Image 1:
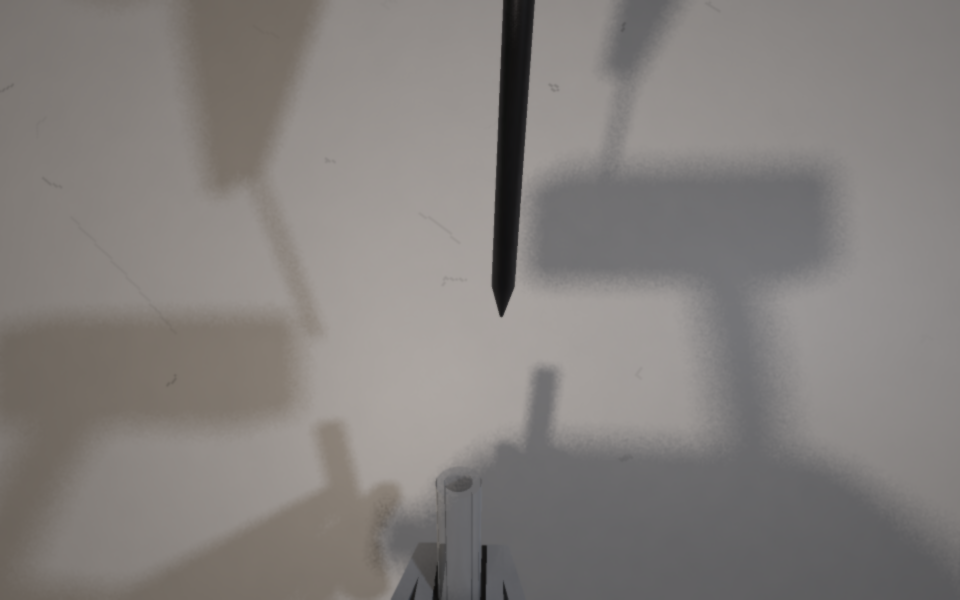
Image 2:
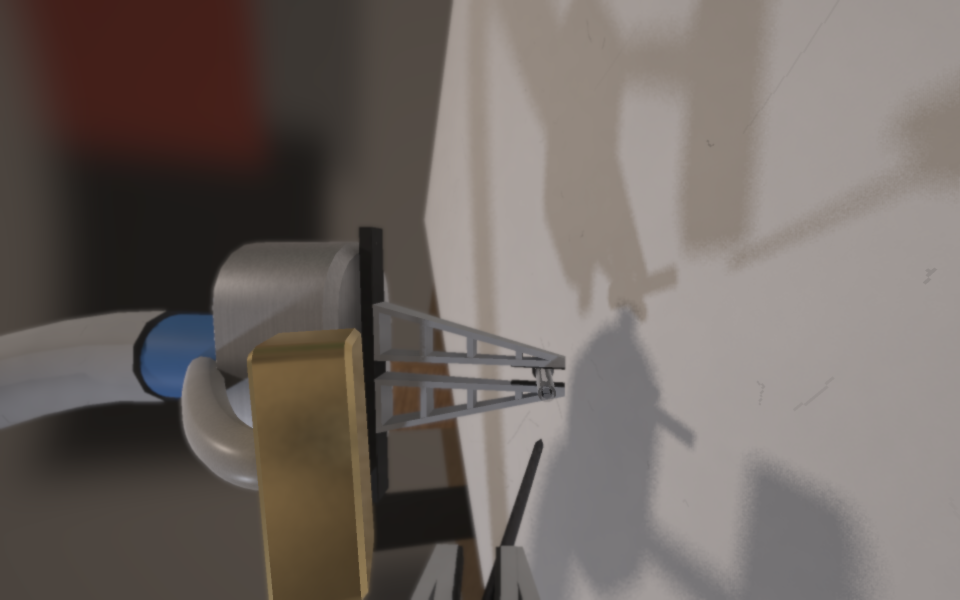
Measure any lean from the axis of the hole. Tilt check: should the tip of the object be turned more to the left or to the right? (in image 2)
left
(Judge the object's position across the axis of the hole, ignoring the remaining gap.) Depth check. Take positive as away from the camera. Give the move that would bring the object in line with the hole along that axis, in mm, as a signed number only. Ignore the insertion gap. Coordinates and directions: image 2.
-4.9
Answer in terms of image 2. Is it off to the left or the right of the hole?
left
